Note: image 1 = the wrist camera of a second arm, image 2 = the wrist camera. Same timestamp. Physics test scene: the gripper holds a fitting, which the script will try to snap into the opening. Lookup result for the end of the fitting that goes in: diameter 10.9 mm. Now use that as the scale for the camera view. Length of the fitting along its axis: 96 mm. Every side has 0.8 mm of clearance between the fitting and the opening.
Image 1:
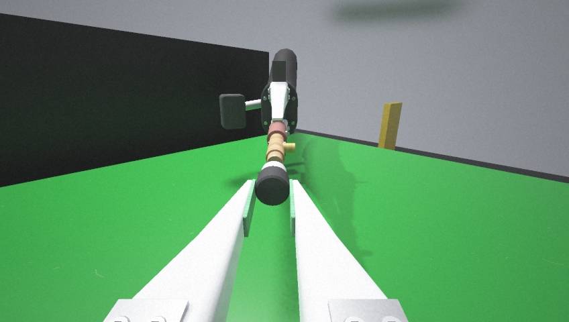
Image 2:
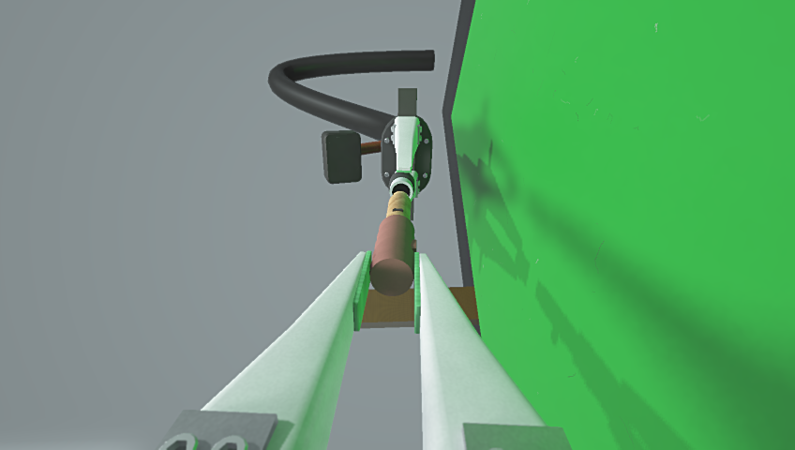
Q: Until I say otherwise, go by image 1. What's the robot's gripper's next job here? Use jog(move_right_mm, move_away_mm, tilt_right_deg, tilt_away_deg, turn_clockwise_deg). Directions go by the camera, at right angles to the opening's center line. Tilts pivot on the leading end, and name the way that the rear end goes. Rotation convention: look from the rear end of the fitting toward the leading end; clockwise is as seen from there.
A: jog(0.0, 0.0, 0, 0, 0)
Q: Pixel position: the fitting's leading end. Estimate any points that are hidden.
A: [274, 163]
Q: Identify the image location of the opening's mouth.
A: [273, 172]
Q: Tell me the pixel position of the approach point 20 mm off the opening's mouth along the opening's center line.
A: [275, 160]
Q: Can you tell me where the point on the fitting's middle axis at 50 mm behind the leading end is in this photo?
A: [276, 140]
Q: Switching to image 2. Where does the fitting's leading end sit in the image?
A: [400, 199]
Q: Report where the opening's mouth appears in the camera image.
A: [401, 192]
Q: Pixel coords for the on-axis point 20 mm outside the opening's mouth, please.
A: [400, 201]
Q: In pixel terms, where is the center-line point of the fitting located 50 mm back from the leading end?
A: [396, 230]
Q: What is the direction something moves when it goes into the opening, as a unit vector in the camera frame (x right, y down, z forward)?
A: [0.04, -0.38, 0.93]
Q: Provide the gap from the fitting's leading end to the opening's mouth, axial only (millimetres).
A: 15.2 mm
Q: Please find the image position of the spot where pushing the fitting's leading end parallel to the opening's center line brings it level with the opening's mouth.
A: [401, 192]
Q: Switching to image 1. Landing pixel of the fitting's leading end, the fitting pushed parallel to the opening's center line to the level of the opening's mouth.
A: [273, 172]
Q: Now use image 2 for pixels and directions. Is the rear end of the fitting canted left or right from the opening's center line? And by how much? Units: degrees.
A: 0 deg
